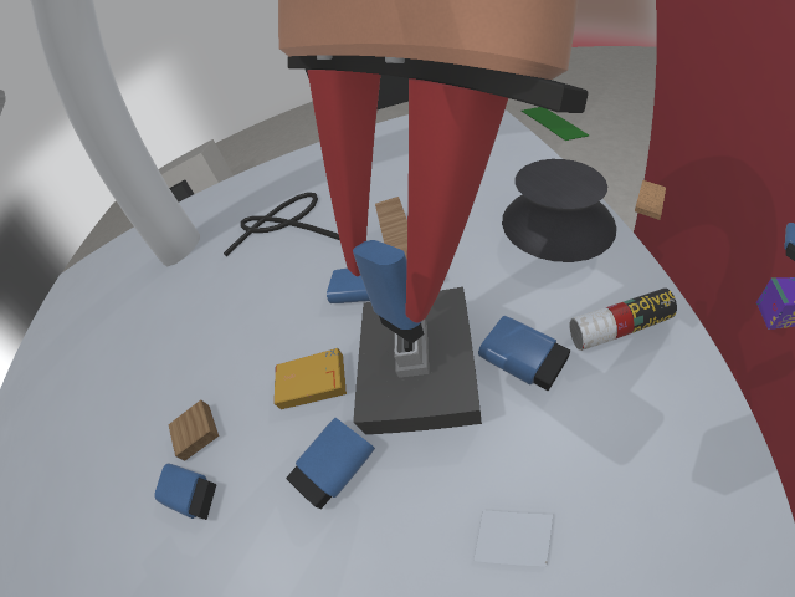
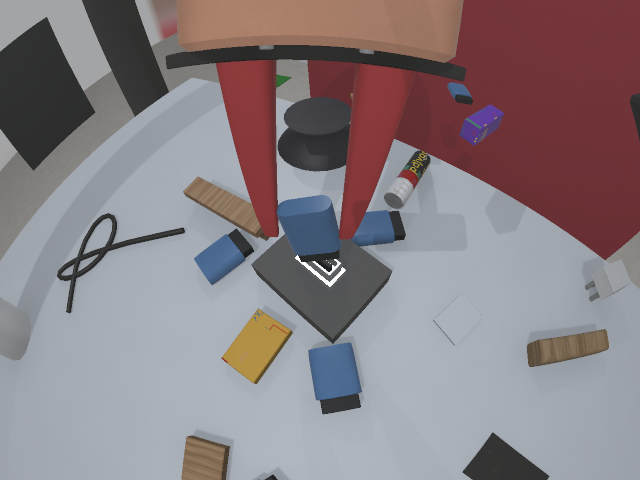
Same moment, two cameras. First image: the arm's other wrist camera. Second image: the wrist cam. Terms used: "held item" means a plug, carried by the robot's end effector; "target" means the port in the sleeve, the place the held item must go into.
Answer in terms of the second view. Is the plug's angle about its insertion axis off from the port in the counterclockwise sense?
Yes.
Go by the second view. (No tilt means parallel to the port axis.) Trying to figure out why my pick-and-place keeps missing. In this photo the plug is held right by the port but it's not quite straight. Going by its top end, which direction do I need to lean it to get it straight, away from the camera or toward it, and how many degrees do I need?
Toward the camera, 8.9°
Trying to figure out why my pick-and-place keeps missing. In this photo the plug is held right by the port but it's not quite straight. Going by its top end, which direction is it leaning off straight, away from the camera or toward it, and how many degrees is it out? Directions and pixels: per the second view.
Away from the camera, 8.9°
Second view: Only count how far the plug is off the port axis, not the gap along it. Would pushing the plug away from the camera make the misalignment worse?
No
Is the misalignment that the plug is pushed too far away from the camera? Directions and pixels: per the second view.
No
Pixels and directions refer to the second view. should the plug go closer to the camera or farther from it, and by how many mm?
farther from the camera, 2 mm
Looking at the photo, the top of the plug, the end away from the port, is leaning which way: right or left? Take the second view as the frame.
left
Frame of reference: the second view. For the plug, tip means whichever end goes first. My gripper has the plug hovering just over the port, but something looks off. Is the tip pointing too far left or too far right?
Too far right.
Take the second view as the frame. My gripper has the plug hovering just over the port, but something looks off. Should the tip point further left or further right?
Further left.
